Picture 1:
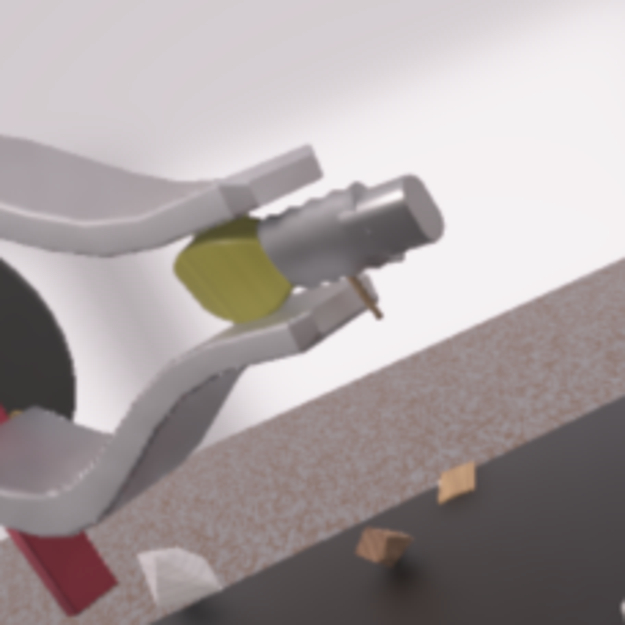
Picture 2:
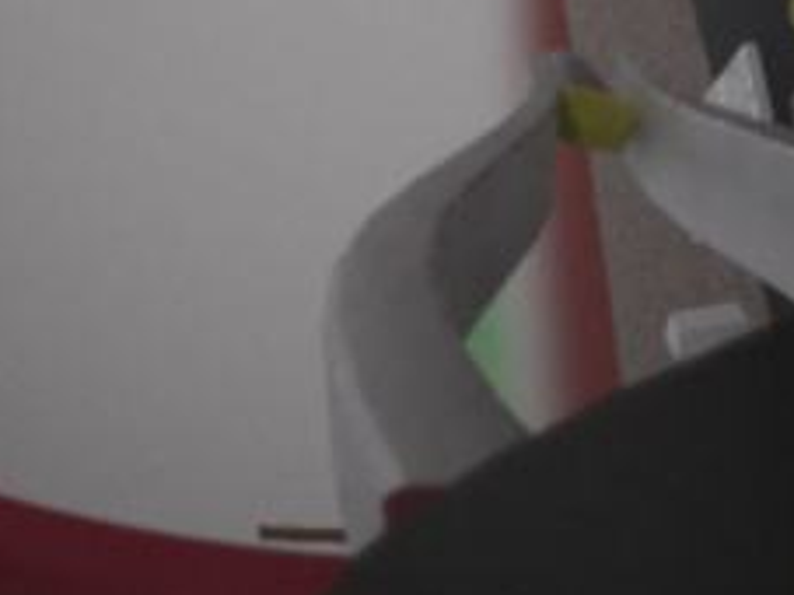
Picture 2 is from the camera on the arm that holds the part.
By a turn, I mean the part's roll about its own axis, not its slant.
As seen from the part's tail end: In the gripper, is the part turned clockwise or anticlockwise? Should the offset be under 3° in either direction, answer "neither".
Clockwise

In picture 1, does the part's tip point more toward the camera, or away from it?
Toward

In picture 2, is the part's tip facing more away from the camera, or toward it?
Away

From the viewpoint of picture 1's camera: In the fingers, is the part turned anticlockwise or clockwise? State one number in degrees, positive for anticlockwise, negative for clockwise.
15.5

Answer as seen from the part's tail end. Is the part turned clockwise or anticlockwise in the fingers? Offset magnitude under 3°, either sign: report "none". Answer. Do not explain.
Clockwise
